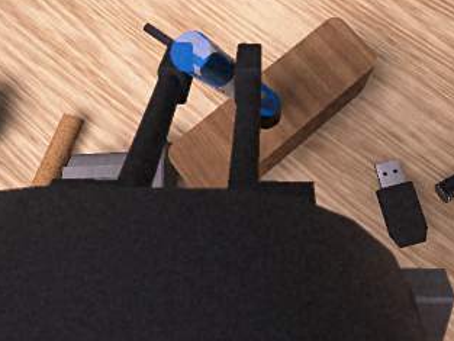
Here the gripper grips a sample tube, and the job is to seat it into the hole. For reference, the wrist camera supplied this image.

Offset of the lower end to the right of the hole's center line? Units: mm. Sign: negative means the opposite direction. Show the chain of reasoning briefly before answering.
Lower end at [267, 103], hole at [265, 113]
Gap along the axis ≈ 2.7 mm
Pushed straight in, it lands at [268, 105]
Its miss has a component of 2.5 px to the right
Scale that way ≈ 2.24 px/mm
Offset = 2.5 / 2.24 = 1.1 mm
=> 1.1
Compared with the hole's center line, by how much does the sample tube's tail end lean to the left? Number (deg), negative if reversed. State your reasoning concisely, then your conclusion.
Lower end at [267, 103]
50 mm back along its center line: [234, 80]
If it were straight, that would be at [260, 68]
The difference has a component of 25.9 px to the left
At about 2.89 px/mm, that's 25.9 / 2.89 = 9.0 mm
Its tail end leans asin(9.0 / 50) = 10° that way, so its lower end points to the right
=> 10
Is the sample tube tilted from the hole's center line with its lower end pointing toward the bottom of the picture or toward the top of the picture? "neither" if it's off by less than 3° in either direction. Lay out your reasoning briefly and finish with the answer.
Lower end at [267, 103]
50 mm back along its center line: [234, 80]
If it were straight, that would be at [260, 68]
The difference has a component of 11.0 px toward the bottom of the picture
At about 2.77 px/mm, that's 11.0 / 2.77 = 4.0 mm
Its tail end leans asin(4.0 / 50) = 5° that way, so its lower end points toward the top of the picture
=> up
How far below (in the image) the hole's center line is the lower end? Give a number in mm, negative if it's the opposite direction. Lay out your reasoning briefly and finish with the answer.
Lower end at [267, 103], hole at [265, 113]
Gap along the axis ≈ 2.7 mm
Pushed straight in, it lands at [268, 105]
Its miss has a component of 8.2 px toward the top of the picture
Scale that way ≈ 2.2 px/mm
Offset = 8.2 / 2.2 = 3.7 mm
=> -3.7
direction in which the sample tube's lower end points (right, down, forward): [0.22, 0.26, 0.94]
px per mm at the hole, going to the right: 2.2
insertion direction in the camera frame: [0.05, 0.34, 0.94]
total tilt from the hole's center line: 11°
